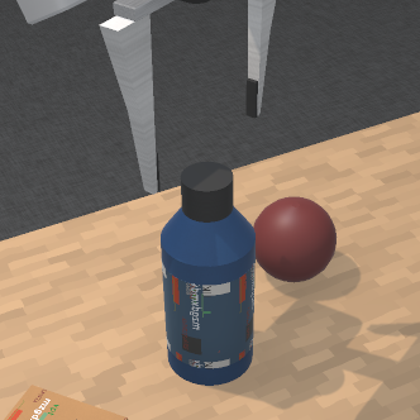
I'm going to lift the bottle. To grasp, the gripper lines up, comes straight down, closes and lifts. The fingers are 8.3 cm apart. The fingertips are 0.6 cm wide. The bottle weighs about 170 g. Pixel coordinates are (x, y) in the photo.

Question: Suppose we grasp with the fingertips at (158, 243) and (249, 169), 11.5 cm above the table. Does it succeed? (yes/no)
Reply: yes
